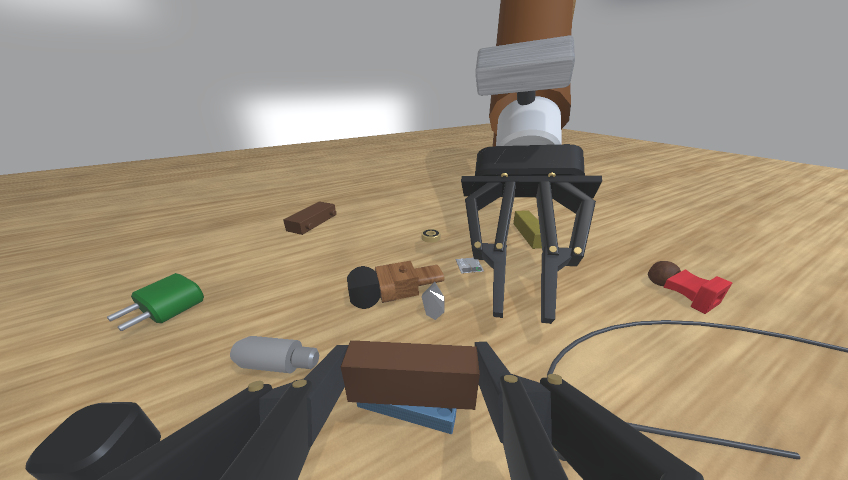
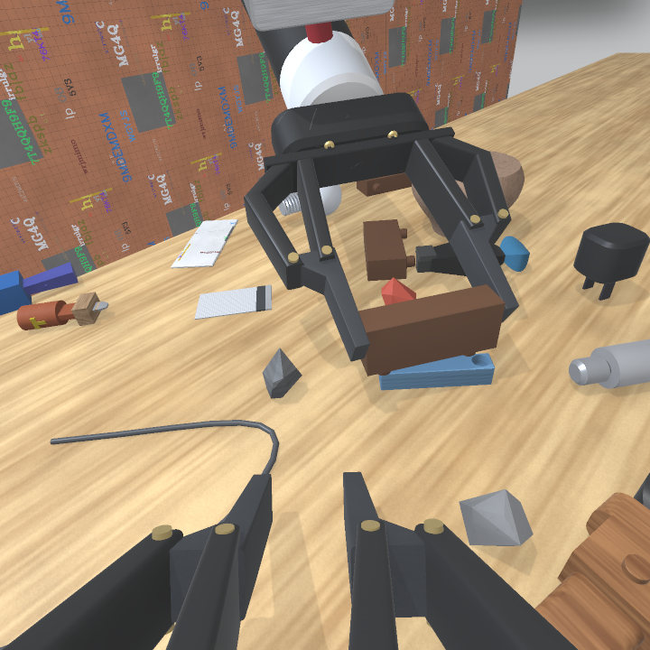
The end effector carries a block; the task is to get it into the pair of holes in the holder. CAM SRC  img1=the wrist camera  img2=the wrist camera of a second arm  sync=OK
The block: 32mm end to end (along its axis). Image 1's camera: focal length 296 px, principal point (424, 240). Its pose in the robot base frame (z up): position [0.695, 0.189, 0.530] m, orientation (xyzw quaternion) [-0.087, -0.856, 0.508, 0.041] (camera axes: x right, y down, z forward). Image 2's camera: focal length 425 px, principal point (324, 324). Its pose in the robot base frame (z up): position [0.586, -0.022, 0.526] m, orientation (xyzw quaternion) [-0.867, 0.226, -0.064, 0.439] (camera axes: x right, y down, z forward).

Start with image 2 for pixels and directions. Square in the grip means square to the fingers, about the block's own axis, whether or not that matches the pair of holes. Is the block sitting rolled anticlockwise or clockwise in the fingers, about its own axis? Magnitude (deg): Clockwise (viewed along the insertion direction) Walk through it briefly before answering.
Across its lower end, its midline runs from (375, 372) to (474, 350)
Square in the fingers, that would run from (376, 375) to (472, 348)
So it's rolled about 4° clockwise
Answer: 4° clockwise

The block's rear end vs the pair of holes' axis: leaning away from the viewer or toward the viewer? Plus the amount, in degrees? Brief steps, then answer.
If it were straight, the block would be seen about 48° from end-on
It's seen about 47° from end-on
Its rear end leans 48 - 47 = 1° toward the viewer, so its lower end points away from the viewer
Answer: 1° toward

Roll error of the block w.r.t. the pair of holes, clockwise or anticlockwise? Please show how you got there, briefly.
Across its lower end, its midline runs from (375, 372) to (474, 350)
Matched to the pair of holes, that would run from (373, 364) to (478, 357)
So it's rolled about 12° anticlockwise
Answer: Anticlockwise

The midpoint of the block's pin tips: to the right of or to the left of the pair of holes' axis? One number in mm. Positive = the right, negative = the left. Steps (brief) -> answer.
Lower end at (425, 361), pair of holes at (435, 363)
Gap along the axis ≈ 1.1 mm
Pushed straight in, it lands at (425, 363)
Its miss has a component of 9.7 px to the left
Scale that way ≈ 2.17 px/mm
Offset = 9.7 / 2.17 = 4.5 mm
Answer: -4.5
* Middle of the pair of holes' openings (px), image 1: (404, 397)
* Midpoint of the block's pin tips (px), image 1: (412, 399)
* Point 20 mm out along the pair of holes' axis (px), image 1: (402, 372)
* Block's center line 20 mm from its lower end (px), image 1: (411, 373)
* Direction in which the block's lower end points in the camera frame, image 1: [0.01, 0.88, 0.47]
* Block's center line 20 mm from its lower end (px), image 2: (427, 328)
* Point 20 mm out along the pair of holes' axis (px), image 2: (438, 330)
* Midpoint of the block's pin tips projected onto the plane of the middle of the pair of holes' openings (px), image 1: (412, 400)

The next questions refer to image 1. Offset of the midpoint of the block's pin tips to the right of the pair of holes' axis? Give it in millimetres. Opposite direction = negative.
3.9

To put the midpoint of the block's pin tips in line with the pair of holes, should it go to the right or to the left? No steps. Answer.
Left
